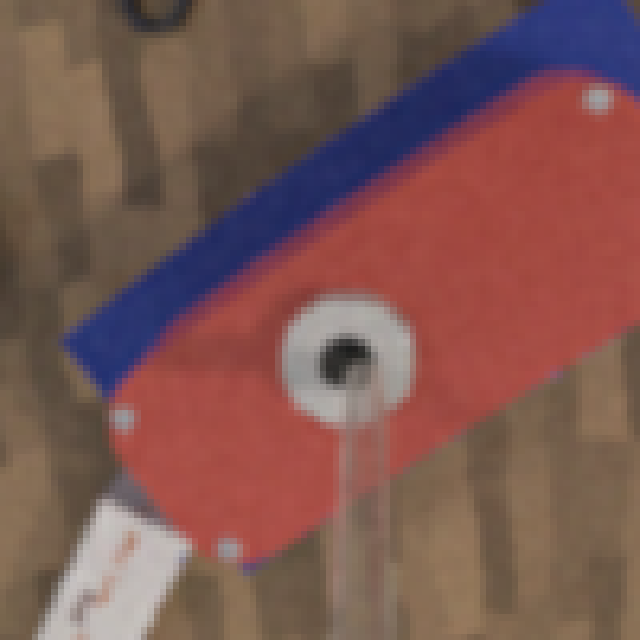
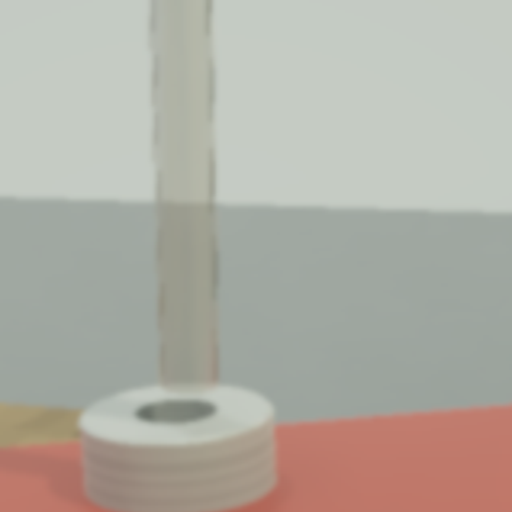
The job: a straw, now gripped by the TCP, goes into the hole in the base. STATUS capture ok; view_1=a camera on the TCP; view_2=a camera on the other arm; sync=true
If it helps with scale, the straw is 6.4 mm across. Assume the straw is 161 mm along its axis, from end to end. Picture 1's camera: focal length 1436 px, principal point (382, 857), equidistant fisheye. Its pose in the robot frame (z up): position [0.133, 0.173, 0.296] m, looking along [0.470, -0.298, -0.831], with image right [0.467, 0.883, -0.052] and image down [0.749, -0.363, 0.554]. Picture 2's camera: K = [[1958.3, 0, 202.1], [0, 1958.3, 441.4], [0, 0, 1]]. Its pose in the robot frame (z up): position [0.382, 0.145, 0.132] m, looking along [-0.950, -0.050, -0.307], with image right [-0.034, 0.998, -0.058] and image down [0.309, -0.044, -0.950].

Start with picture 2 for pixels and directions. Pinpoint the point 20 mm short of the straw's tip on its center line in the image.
(185, 204)

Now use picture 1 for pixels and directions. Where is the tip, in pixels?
(364, 380)

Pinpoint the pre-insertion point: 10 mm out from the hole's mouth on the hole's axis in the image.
(342, 379)

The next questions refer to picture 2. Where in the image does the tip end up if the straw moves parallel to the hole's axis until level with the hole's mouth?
(191, 418)

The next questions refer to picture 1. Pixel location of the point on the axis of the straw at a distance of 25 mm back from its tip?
(364, 429)

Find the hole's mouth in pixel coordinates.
(347, 364)

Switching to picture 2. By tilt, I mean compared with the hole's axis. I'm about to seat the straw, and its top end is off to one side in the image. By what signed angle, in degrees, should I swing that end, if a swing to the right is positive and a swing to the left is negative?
-2°

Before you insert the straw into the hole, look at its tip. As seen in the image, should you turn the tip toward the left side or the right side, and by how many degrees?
The right side, 2 degrees

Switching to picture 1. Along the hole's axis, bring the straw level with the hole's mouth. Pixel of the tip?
(366, 374)

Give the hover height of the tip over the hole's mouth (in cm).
0.38

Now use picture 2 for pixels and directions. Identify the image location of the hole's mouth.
(175, 411)

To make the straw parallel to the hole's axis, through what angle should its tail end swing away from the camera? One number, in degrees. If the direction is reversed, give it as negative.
3

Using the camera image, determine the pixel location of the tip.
(189, 384)

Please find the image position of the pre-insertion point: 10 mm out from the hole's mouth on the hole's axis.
(170, 323)

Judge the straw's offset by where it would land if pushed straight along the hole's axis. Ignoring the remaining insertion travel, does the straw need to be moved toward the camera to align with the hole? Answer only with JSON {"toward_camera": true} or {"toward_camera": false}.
{"toward_camera": false}

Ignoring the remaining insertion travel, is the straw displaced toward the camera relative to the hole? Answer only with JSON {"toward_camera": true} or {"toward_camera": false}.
{"toward_camera": true}

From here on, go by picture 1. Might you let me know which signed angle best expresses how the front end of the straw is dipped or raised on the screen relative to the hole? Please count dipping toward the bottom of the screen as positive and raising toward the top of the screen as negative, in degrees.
-2°

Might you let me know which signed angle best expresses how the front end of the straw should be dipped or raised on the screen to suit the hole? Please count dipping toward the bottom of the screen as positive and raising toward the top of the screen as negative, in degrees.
+2°
